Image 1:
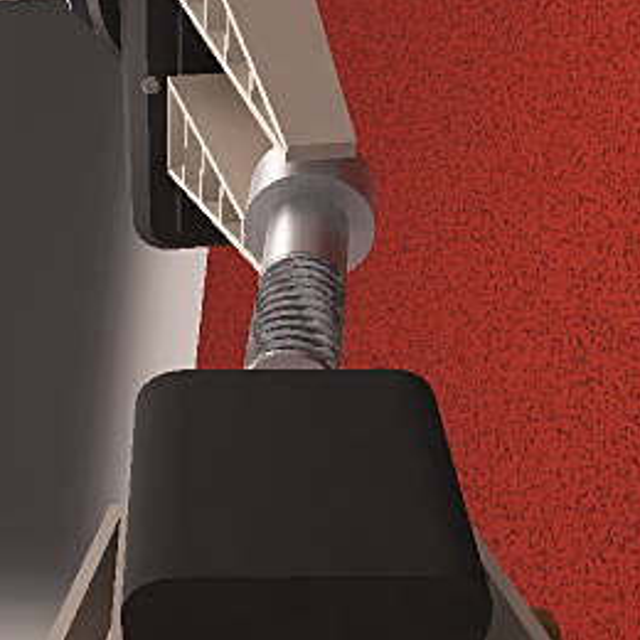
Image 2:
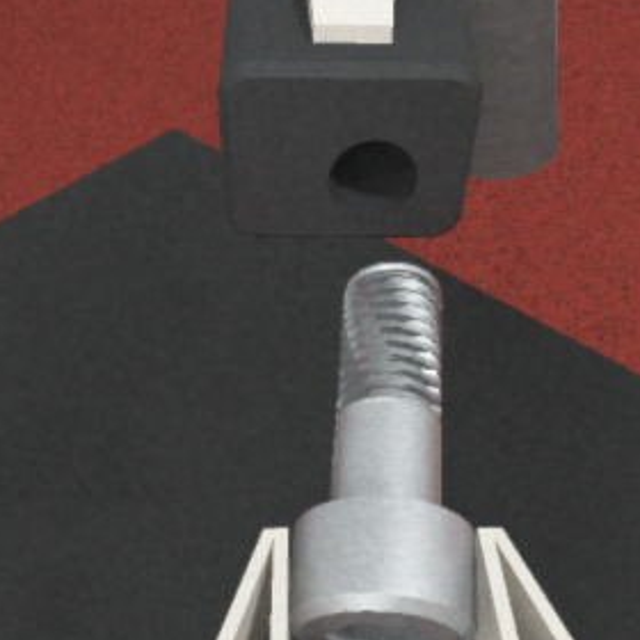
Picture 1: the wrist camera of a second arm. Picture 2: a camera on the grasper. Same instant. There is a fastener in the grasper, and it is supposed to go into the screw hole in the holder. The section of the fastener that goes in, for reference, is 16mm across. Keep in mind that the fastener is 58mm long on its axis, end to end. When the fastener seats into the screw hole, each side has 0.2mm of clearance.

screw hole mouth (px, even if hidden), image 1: (302, 517)
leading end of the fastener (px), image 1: (290, 388)
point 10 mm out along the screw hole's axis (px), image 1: (296, 466)
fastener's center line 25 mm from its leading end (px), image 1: (301, 290)
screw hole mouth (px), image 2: (373, 180)
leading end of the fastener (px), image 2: (393, 292)
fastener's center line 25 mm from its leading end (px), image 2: (388, 423)
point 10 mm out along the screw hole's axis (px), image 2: (375, 214)
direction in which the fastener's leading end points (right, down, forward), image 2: [0.08, -0.85, 0.52]
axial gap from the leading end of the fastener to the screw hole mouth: 0.0295 m
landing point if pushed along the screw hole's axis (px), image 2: (382, 182)
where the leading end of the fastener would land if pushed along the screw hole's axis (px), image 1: (305, 526)

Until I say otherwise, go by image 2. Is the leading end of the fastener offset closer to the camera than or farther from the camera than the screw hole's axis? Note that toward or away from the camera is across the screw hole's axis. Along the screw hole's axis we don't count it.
farther

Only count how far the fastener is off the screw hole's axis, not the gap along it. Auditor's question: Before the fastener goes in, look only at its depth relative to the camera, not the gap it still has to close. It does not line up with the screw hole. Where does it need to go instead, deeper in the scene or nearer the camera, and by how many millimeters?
Nearer the camera, 0.8 mm

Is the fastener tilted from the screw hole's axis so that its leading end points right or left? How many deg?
6 deg right

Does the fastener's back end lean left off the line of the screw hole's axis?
yes

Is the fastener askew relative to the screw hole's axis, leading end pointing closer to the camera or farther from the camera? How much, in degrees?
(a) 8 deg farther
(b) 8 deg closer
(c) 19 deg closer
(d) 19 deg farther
b

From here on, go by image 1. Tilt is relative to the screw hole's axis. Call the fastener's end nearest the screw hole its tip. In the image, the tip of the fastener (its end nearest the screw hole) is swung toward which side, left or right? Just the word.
left
